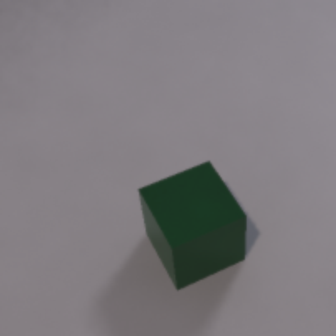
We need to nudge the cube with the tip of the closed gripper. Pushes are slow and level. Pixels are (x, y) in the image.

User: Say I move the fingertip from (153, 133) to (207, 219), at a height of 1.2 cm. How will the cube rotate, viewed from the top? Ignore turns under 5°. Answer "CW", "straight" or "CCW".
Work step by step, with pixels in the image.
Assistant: In the image, it goes mostly down.
The center of mass is at (193, 225).
The push's line passes right of the center of mass.
Pushing down, right of the center of mass, turns it clockwise.
Answer: CW
